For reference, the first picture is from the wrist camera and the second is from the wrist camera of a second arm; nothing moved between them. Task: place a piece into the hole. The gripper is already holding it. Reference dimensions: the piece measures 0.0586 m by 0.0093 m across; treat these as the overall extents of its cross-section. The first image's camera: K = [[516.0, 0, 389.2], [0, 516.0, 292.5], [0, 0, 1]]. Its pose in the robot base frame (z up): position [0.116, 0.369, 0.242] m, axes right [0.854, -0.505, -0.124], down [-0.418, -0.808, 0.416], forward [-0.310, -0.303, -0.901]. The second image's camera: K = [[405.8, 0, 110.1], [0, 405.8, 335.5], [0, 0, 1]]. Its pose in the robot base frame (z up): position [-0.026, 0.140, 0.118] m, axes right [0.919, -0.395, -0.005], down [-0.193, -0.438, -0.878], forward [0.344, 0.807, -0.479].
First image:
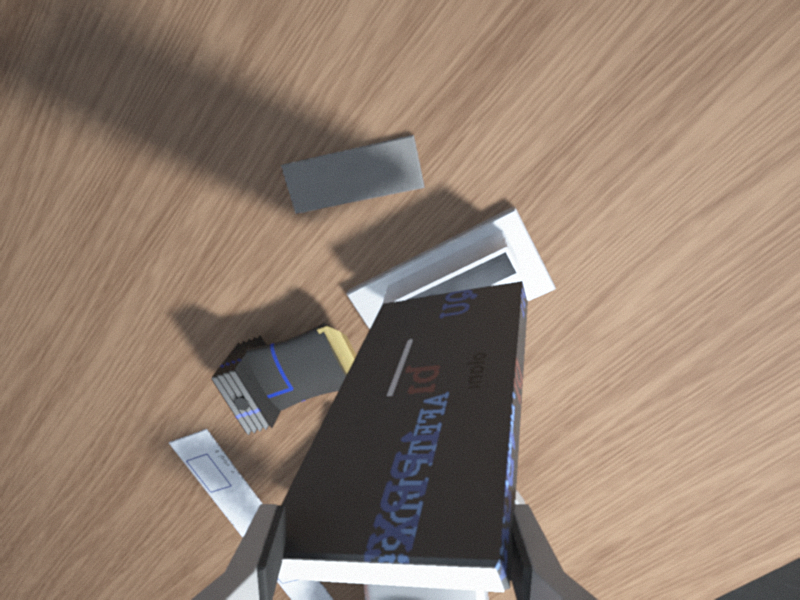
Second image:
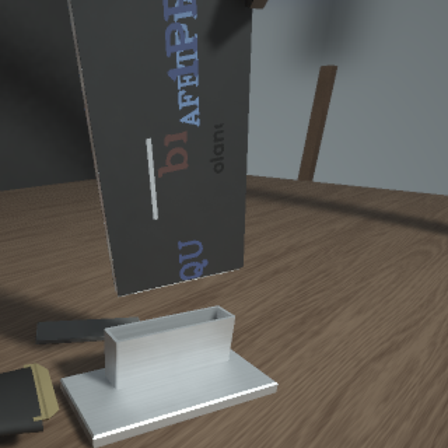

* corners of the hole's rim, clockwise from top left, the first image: x=384, y=309, x=505, y=251, x=517, y=273, x=396, y=329
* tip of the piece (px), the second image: x=178, y=279
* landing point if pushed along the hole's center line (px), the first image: x=453, y=281
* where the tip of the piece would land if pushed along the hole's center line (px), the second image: x=175, y=317
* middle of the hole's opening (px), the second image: x=171, y=322
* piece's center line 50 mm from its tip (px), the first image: x=429, y=380
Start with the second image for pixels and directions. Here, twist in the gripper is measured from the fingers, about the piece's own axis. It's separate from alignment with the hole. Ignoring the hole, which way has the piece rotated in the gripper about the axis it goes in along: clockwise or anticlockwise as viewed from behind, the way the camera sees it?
anticlockwise
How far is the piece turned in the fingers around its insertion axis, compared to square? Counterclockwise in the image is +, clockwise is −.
19.1°
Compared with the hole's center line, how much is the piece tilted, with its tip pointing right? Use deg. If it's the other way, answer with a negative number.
+7.3
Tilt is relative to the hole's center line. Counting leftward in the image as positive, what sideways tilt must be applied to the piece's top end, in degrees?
-7.3°
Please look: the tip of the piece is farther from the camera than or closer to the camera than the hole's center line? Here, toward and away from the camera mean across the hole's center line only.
farther
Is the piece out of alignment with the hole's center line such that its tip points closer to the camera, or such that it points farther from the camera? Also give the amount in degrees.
farther, 7.1°
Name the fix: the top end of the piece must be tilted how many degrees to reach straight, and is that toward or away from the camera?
7.1 degrees away from the camera
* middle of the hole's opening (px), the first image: x=448, y=292
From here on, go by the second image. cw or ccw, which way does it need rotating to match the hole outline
ccw
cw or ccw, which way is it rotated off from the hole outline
cw
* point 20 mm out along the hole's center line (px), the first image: x=447, y=312
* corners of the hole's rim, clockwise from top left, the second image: x=107, y=329, x=217, y=307, x=231, y=316, x=118, y=340
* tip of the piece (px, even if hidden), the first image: x=452, y=300
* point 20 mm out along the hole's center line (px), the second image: x=174, y=282
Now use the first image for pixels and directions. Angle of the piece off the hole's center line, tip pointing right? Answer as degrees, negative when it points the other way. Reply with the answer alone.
+7.7
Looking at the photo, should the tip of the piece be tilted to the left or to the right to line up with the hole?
To the left.
